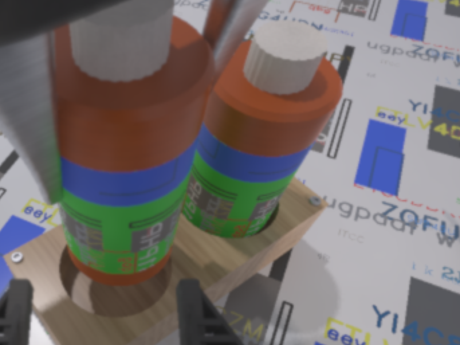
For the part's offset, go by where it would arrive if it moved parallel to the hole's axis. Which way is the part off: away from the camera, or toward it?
away
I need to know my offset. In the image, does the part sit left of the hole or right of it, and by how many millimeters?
Right of it, 2.0 mm
